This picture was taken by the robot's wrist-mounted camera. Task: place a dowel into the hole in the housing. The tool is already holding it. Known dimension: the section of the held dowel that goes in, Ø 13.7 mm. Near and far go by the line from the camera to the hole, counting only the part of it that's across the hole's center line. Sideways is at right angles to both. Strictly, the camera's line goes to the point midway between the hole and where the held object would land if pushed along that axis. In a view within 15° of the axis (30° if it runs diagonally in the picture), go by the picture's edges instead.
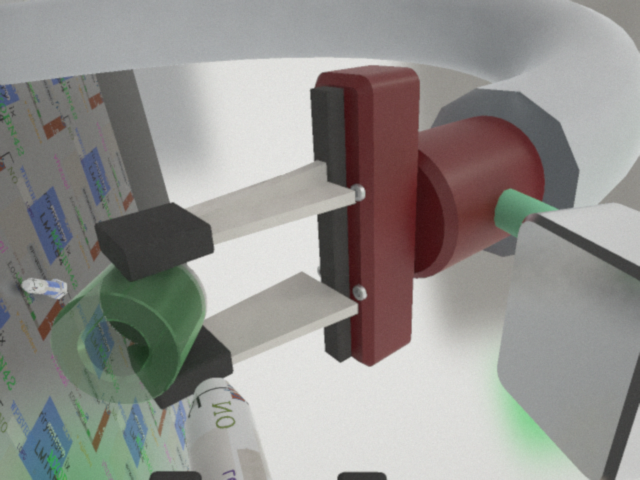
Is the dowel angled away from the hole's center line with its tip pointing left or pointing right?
left

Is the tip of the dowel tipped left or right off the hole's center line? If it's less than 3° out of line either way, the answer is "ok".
left

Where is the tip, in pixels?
[212, 391]

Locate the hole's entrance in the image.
[114, 351]

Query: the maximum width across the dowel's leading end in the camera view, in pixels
37

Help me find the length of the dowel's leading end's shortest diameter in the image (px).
25

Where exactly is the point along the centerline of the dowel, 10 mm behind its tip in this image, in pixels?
[220, 428]

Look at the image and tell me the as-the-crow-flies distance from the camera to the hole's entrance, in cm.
11.7 cm

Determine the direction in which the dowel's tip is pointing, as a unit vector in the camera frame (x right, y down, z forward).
[-0.33, -0.47, 0.81]

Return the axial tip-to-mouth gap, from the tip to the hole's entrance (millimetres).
2.2

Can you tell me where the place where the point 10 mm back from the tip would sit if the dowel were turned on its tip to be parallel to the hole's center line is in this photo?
[200, 424]

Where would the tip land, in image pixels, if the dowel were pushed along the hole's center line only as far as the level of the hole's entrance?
[215, 384]

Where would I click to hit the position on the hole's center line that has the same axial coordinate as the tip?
[110, 357]
